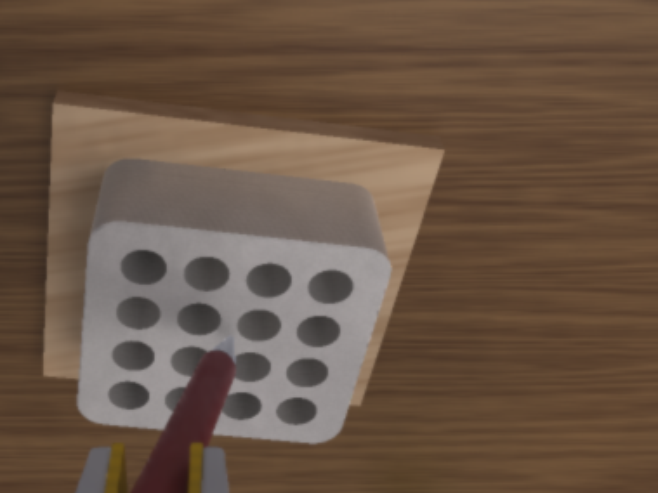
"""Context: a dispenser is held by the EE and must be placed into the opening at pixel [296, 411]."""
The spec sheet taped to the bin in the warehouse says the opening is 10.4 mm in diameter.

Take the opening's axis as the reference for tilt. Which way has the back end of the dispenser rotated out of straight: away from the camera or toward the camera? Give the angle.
Toward the camera, 28°

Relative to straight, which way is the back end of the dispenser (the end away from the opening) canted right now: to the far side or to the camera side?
Camera side

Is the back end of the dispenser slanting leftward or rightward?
It slants leftward.

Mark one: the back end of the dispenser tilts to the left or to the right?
left

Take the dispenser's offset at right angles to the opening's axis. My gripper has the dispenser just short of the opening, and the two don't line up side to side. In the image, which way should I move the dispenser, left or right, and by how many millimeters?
Right, 15.1 mm

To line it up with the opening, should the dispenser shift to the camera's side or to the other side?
the other side

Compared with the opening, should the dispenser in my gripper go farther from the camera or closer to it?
It should go farther from the camera.
